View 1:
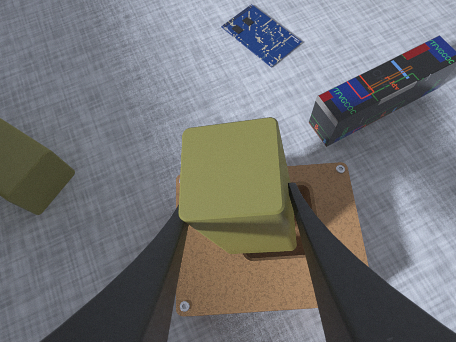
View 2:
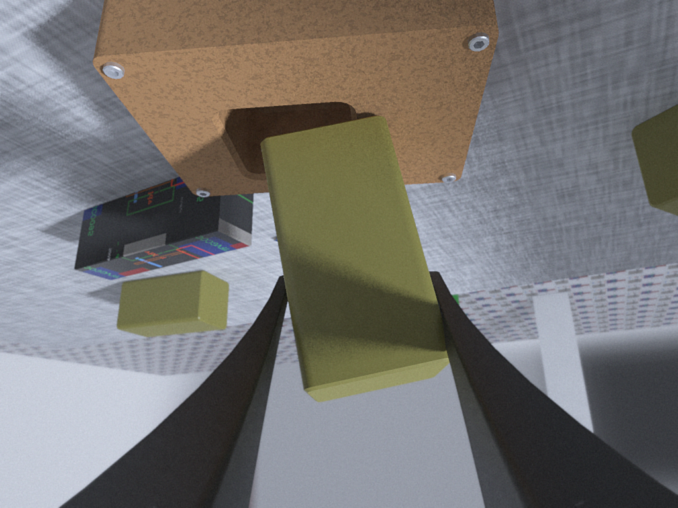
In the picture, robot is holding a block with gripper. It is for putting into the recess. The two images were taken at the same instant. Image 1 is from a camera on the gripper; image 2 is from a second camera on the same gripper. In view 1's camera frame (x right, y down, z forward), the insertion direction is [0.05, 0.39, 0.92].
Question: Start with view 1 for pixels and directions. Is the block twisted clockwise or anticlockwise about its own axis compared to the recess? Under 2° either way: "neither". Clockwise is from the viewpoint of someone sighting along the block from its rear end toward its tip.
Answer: clockwise
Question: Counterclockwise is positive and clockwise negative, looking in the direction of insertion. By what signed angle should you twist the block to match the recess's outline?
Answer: +2.7°
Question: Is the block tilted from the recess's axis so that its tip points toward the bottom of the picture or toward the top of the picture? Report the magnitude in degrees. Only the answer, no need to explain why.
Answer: 0.3° down
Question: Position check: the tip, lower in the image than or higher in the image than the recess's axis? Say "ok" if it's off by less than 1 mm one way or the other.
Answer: ok
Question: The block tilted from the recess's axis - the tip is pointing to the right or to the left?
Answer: right
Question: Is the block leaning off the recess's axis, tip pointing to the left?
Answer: no
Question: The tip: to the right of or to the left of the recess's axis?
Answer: left
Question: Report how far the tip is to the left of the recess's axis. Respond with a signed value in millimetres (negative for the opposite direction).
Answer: 12.8
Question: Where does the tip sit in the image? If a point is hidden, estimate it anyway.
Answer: [259, 217]
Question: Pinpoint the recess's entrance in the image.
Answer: [278, 219]
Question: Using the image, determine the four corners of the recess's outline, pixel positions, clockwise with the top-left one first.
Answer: [240, 188], [308, 183], [320, 253], [245, 258]
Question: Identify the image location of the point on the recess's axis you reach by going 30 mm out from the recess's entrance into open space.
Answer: [282, 206]
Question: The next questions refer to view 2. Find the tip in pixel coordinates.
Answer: [326, 157]
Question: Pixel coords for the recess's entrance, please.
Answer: [293, 145]
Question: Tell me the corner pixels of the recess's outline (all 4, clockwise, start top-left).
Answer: [214, 113], [349, 104], [357, 172], [248, 178]
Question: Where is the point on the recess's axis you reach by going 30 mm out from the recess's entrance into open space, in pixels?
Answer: [291, 217]
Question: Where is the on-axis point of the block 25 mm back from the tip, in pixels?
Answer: [340, 217]
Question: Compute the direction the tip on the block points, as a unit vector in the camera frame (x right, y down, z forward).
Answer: [-0.20, -0.91, 0.35]
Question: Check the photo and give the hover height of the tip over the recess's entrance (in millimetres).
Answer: 5.9
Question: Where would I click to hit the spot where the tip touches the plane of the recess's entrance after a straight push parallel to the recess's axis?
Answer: [326, 144]
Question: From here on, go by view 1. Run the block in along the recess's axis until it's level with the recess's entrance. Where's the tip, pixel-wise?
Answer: [258, 220]
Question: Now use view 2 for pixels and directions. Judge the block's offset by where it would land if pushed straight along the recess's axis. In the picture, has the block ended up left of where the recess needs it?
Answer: No
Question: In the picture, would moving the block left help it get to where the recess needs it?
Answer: Yes
